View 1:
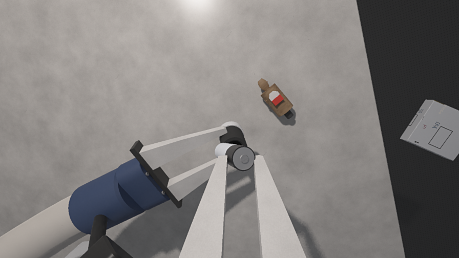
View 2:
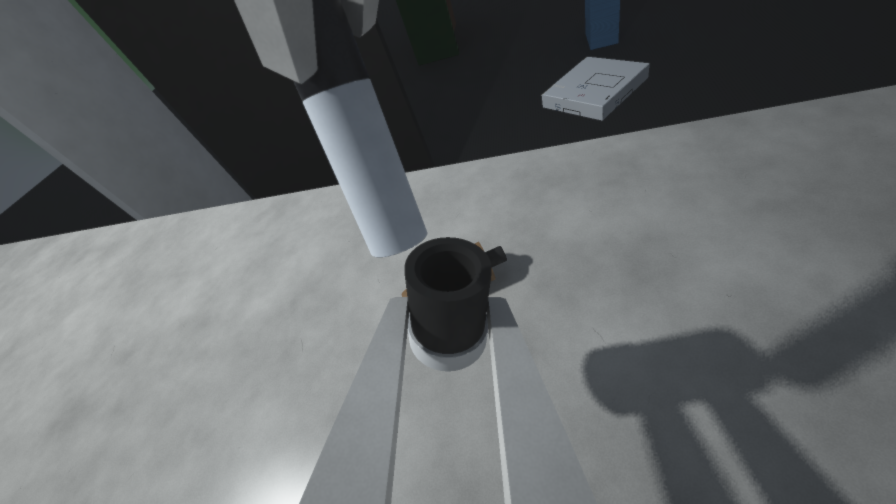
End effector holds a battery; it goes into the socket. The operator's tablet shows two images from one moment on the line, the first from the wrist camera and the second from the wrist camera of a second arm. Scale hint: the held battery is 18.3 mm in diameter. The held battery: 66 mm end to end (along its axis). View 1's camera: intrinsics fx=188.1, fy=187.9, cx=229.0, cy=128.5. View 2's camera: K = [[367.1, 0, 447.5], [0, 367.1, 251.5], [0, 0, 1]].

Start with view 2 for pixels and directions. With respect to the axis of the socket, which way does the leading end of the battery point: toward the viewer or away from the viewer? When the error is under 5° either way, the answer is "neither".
toward

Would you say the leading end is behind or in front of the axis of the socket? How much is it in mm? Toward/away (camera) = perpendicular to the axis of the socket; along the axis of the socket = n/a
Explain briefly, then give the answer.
View 2: leading end at (399, 243), socket at (448, 266)
View 1: leading end at (223, 151), socket at (234, 149)
Let g be the gap along the axis, d the offset away from view 2's camera, and s the offset to the right in view 2
s ≈ -15.5 mm
In view 2 it looks 7.0 mm out along the axis: 0.69 g + 0.73 d + 0.06 s = 7.0
In view 1 it looks -12.2 mm across the axis (right is positive): 0.95 d + 0.31 s = -12.2
Solving: g = 19.7 mm, d = -7.8 mm
So: in front, 7.8 mm
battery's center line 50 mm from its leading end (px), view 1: (237, 156)
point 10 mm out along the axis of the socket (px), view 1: (235, 153)
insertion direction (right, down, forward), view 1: [-0.09, -0.41, 0.91]
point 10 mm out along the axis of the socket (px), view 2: (448, 246)
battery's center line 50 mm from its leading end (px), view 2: (328, 70)
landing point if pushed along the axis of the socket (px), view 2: (405, 285)
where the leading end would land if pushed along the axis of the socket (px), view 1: (222, 142)
